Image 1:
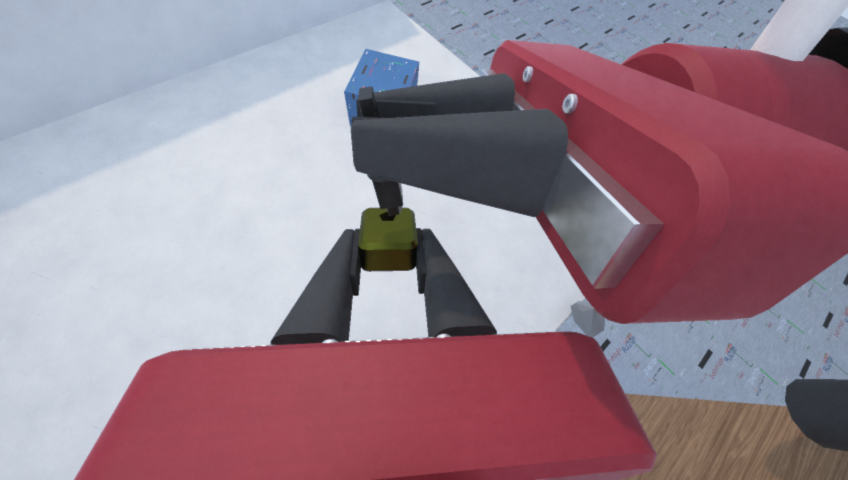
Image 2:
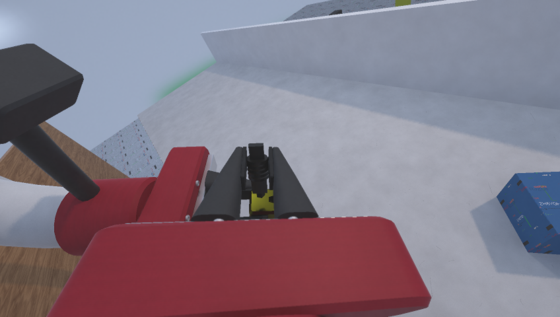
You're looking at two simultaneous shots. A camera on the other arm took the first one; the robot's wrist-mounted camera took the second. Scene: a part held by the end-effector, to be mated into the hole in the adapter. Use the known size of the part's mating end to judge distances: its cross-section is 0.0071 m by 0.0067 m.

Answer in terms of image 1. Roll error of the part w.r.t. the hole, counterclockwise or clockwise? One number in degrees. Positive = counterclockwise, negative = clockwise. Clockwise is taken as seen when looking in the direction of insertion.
0
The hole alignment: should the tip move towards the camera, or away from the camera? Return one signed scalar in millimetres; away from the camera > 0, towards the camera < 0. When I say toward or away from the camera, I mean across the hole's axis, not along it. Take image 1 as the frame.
10.6
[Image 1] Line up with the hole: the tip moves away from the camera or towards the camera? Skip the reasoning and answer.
Away
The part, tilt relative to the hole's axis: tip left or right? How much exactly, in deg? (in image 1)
11° right
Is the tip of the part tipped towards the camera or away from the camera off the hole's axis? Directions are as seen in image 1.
Away
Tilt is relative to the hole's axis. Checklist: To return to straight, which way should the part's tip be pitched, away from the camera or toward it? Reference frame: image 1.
The tip should be pitched 4° toward the camera.
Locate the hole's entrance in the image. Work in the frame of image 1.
[387, 216]
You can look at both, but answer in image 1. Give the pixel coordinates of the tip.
[394, 210]
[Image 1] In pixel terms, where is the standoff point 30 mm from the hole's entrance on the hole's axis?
[386, 158]
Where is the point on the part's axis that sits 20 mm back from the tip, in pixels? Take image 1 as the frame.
[384, 170]
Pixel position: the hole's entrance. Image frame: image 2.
[272, 199]
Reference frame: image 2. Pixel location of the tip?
[260, 195]
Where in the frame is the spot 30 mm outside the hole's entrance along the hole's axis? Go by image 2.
[274, 177]
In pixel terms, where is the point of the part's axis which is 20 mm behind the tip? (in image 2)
[258, 176]
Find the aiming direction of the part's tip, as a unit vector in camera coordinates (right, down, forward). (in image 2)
[0.01, 0.82, 0.57]
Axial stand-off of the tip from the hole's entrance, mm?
11.1 mm
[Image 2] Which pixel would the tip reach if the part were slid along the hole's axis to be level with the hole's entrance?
[260, 202]
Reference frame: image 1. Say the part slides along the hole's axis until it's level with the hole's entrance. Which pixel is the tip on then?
[394, 230]
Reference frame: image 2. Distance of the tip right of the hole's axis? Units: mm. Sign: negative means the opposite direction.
-10.4
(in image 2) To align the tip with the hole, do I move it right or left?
Right
